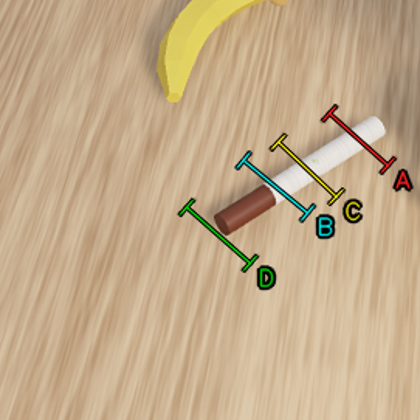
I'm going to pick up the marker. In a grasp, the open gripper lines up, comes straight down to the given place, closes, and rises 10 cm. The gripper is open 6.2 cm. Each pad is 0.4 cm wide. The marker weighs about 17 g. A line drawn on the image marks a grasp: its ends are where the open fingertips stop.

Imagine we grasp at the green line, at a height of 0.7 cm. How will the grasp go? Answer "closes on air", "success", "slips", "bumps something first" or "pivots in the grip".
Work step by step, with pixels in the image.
Open fingertips: (186, 207) and (250, 263)
Way in: clear.
Between the pads: nothing. They close 0.4 cm to the side of it.
Answer: closes on air
